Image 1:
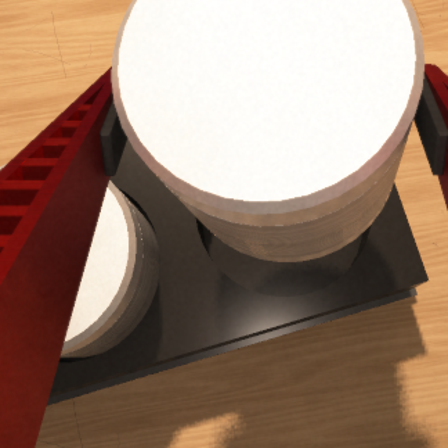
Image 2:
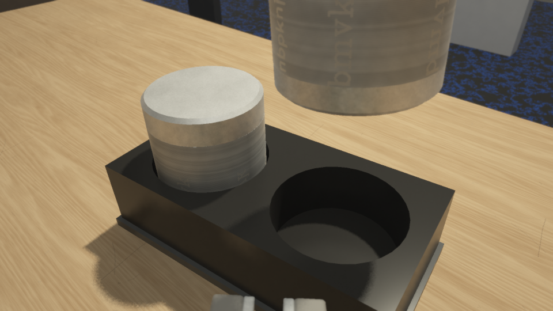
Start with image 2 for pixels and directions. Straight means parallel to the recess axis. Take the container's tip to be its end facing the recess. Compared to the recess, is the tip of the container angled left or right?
Right.
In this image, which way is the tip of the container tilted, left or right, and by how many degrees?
Right, 3 degrees
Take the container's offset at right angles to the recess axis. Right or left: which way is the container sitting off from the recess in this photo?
right
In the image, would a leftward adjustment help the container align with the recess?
Yes
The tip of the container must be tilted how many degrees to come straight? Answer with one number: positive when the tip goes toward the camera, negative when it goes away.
-3°
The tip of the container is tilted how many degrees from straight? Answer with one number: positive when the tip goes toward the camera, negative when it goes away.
+3°
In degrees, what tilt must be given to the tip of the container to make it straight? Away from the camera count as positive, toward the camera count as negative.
+3°
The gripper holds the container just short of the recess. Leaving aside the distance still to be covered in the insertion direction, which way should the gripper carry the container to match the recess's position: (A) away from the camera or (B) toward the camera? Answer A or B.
B
